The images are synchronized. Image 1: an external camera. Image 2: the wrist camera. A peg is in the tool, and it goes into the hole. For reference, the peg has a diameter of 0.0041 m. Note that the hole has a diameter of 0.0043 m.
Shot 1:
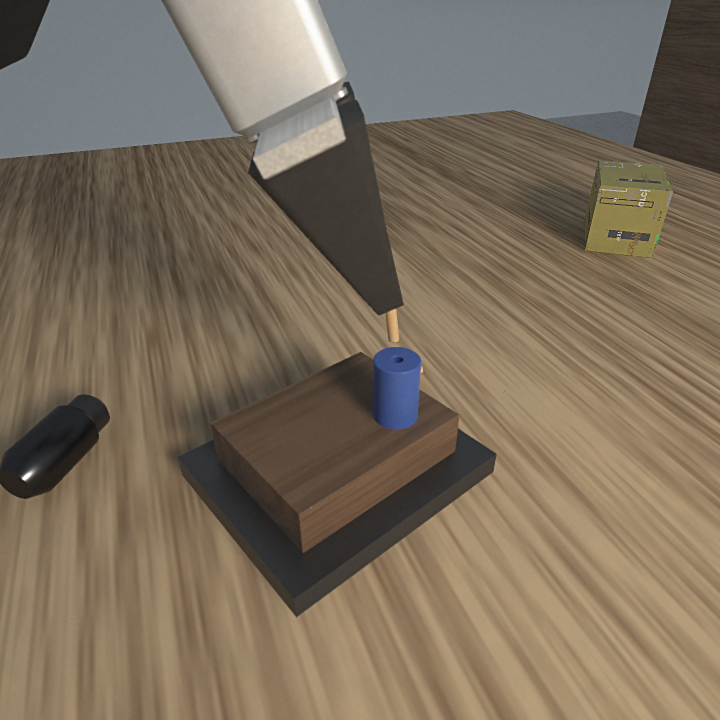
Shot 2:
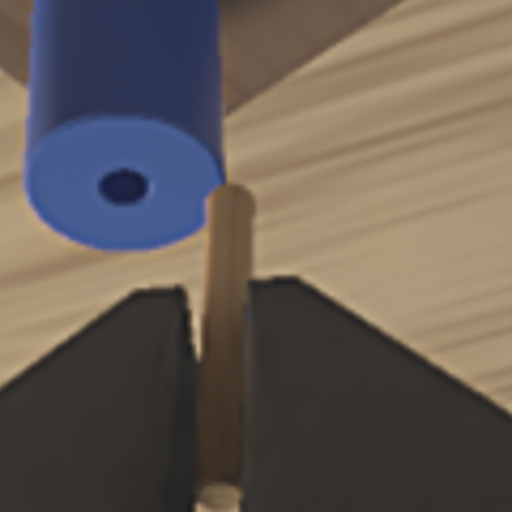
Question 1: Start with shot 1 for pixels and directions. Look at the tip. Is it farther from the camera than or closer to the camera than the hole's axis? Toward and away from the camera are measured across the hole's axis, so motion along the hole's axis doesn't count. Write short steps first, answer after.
Shot 1: tip at (393, 340), hole at (397, 359)
Shot 2: tip at (231, 198), hole at (125, 188)
Let g be the gap along the axis, d the offset away from shot 1's camera, and s the offset to the right in shot 1
s ≈ -1.5 mm
In shot 1 it looks 7.0 mm out along the axis: 0.83 g + 0.56 d = 7.0
In shot 2 it looks 9.1 mm across the axis (right is positive): 1.0 d - 0.01 s = 9.1
Solving: g = 2.3 mm, d = 9.1 mm
Answer: farther

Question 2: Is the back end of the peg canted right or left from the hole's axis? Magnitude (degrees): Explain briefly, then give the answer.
Tip at (393, 340)
10 mm back along its center line: (391, 318)
If it were straight, that would be at (394, 317)
The difference has a component of 3.2 px left
At about 2.75 px/mm, that's 3.2 / 2.75 = 1.2 mm
Its back end leans asin(1.2 / 10) = 7° that way, so its tip points right
Answer: 7° left

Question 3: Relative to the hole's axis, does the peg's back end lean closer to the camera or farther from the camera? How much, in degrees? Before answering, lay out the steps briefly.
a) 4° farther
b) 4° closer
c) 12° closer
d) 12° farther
If it were straight, the peg would be seen about 58° from end-on
It's seen about 54° from end-on
Its back end leans 58 - 54 = 4° closer to the camera, so its tip points farther from the camera
Answer: b

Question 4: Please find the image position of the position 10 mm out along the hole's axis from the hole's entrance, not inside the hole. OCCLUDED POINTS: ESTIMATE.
(398, 335)

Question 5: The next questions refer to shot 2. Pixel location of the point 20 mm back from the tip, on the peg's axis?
(225, 364)

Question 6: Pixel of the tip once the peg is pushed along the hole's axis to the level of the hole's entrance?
(230, 178)

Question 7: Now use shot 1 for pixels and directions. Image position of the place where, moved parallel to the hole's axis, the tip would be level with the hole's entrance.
(393, 345)

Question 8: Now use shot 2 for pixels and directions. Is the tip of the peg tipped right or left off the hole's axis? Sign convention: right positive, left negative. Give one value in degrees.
3

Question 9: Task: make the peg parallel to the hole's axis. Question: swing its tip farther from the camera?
no
